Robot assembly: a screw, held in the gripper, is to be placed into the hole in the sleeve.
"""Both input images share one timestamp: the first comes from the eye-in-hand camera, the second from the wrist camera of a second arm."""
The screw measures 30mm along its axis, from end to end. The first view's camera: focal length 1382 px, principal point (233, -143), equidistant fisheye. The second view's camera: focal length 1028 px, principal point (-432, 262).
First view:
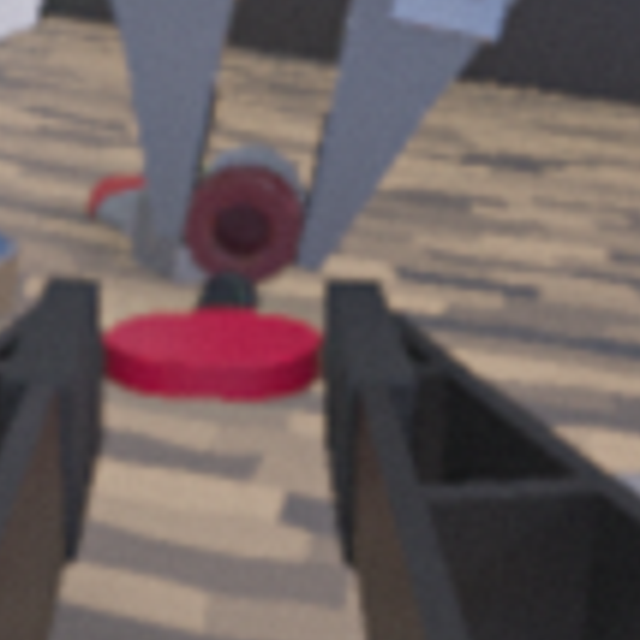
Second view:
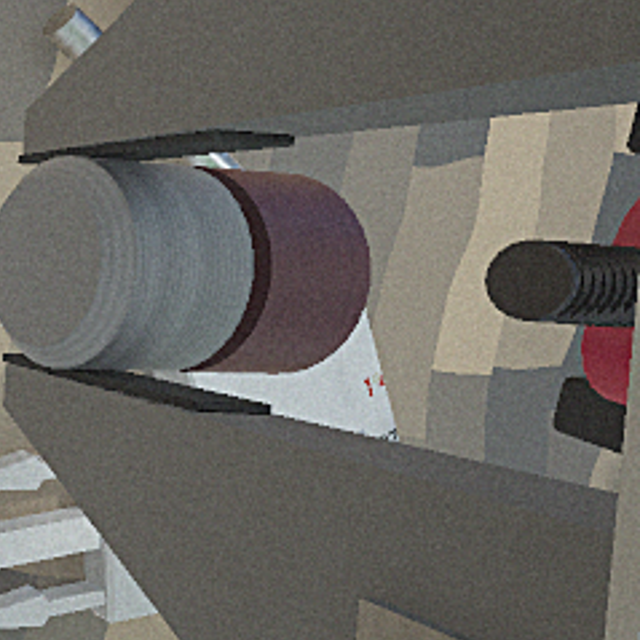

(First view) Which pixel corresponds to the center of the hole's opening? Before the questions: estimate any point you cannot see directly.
(241, 233)
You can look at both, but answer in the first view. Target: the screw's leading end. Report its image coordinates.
(229, 297)
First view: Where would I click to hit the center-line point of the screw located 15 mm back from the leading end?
(218, 336)
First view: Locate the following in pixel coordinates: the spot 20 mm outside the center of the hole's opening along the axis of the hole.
(230, 275)
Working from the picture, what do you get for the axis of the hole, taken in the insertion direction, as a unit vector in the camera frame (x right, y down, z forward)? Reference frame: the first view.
[0.08, -0.02, 1.00]
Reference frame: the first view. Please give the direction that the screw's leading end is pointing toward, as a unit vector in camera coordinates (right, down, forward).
[0.09, 0.00, 1.00]
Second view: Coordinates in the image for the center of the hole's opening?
(276, 273)
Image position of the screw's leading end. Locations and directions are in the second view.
(527, 280)
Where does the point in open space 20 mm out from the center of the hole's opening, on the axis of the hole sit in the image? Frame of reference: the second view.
(453, 283)
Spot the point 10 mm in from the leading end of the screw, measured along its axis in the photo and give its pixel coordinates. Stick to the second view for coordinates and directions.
(608, 286)
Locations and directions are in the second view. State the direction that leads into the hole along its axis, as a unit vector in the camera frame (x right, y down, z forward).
[-0.97, -0.05, -0.22]
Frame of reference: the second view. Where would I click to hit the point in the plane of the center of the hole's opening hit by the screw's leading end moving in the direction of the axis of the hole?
(275, 266)
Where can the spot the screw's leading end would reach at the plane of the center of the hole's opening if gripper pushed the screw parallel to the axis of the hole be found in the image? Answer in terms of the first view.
(245, 235)
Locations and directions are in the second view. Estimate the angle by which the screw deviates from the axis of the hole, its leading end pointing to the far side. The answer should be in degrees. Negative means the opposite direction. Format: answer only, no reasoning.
1
